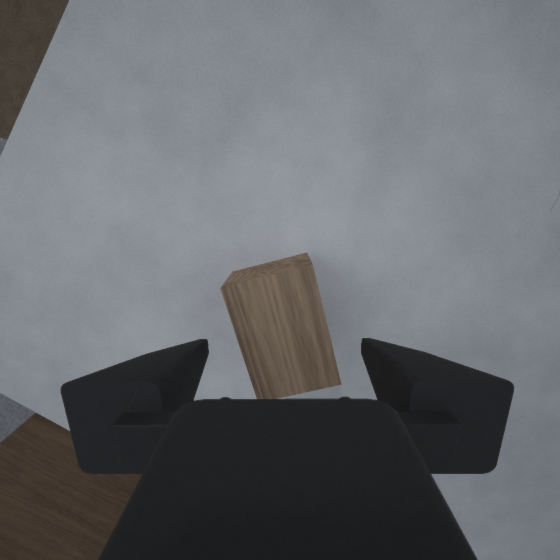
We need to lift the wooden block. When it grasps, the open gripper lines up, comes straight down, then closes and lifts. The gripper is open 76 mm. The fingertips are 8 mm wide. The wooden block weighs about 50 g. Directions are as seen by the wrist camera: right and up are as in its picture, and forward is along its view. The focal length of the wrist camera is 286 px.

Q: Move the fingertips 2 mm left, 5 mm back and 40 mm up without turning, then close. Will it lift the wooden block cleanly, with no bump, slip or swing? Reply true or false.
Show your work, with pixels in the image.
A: Open fingertips: [201, 265] and [359, 263]
Their height above the table: 19 mm
Way in: clear.
The fingers overlap it by 12 mm from their tips.
They meet a corner or a slope.
That's too steep for friction to hold.
Answer: false
